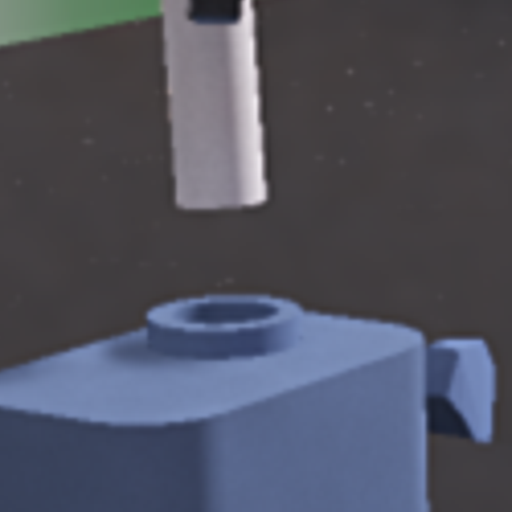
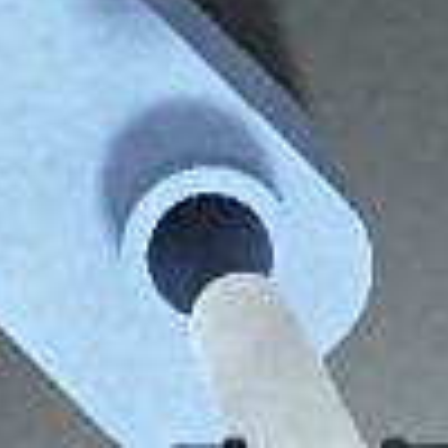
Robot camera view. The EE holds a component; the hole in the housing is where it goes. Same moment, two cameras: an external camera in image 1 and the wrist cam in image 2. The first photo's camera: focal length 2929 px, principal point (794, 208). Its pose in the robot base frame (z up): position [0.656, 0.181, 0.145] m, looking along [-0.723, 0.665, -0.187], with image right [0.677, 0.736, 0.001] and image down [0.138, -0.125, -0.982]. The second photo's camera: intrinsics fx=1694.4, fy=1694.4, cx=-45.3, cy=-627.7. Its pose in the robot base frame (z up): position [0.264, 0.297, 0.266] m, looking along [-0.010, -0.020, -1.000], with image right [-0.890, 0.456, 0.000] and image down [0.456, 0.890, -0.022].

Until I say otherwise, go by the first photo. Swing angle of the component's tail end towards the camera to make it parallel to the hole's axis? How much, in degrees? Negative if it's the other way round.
3
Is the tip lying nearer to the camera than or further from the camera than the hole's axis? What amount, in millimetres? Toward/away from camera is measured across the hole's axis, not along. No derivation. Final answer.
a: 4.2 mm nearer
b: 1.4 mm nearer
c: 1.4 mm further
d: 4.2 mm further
c
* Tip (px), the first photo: (220, 202)
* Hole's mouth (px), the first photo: (224, 312)
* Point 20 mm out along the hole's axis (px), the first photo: (219, 180)
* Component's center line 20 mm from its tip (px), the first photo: (211, 68)
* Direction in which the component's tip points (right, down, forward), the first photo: [0.04, 0.99, 0.14]
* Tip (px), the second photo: (242, 327)
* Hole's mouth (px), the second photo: (210, 256)
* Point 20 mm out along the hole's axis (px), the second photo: (236, 343)
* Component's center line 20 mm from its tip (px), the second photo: (286, 424)
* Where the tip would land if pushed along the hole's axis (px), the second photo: (220, 257)
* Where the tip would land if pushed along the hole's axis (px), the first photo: (224, 310)
